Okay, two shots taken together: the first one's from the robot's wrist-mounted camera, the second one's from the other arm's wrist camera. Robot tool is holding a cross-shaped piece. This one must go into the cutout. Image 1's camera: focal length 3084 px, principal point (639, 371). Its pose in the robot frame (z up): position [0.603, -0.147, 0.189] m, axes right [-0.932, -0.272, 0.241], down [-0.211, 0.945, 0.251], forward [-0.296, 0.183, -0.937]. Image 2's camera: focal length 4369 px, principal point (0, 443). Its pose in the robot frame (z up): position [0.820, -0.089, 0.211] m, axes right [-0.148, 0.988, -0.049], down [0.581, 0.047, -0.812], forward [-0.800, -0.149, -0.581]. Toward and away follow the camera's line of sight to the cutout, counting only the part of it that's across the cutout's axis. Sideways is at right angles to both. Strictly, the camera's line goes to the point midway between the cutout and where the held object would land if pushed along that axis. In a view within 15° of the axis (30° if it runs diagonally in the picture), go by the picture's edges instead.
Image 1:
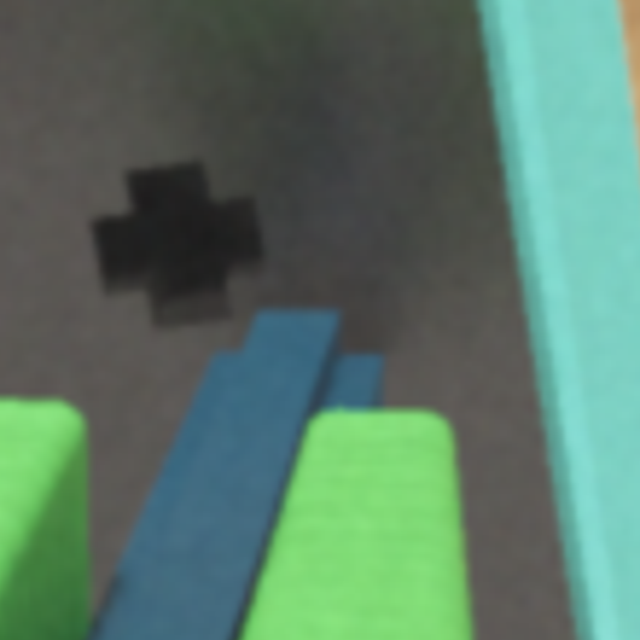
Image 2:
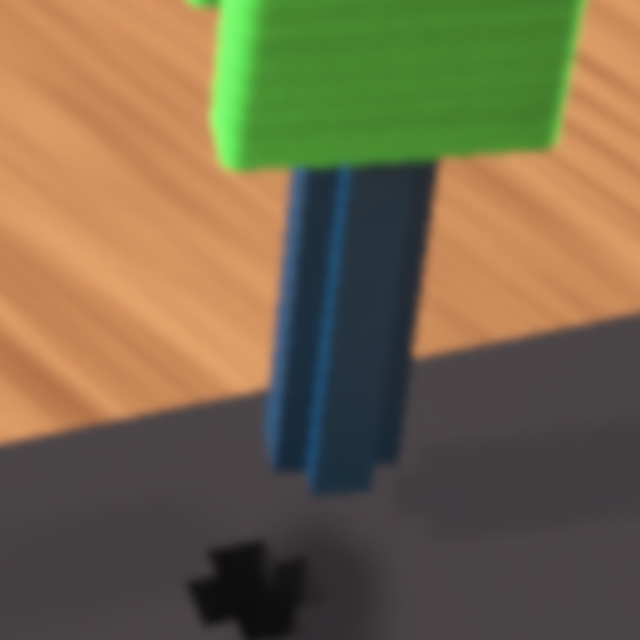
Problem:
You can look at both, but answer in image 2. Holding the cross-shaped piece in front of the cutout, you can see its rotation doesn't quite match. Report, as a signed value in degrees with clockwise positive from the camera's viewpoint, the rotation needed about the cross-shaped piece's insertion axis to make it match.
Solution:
-9 degrees
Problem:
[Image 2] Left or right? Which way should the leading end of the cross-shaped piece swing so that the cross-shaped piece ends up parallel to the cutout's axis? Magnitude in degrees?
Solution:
right, 1°
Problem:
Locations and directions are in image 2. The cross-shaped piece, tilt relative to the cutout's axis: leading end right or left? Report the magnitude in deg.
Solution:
left, 1°
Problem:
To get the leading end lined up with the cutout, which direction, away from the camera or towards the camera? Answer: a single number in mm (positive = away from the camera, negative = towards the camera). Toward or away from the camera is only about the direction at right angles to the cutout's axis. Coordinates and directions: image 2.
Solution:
-8.3
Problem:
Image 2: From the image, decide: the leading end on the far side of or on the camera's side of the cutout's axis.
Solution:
far side
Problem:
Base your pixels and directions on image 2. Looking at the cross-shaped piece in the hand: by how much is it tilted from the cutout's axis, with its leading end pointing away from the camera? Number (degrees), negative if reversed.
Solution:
1
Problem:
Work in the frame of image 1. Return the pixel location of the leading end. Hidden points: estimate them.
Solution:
(300, 389)
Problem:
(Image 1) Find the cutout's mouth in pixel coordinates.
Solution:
(178, 246)
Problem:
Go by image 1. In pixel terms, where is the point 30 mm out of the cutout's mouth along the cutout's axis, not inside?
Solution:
(98, 411)
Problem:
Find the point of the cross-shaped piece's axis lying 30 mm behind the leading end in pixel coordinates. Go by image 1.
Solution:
(228, 593)
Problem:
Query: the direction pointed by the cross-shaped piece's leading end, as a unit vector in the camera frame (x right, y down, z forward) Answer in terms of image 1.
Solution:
[0.00, -0.29, 0.96]
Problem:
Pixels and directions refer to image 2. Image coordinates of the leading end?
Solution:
(330, 450)
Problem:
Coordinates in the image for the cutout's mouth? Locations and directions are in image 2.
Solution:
(255, 591)
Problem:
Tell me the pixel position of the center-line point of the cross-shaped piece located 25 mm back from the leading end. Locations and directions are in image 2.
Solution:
(360, 202)
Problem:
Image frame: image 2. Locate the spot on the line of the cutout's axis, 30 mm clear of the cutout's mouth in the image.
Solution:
(281, 294)
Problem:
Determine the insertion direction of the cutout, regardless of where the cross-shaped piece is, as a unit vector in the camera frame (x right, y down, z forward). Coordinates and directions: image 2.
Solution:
[-0.01, 0.67, 0.74]
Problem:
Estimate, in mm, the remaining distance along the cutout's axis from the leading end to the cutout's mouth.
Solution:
6.3 mm
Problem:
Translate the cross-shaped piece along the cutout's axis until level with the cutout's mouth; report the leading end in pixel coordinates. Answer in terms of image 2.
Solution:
(324, 508)
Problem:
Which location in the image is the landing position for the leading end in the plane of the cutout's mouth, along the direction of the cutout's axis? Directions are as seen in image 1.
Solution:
(309, 356)
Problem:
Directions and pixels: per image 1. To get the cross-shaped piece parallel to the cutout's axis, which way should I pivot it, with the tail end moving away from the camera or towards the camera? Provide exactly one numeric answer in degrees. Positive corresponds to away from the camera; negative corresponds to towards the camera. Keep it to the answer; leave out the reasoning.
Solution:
-1
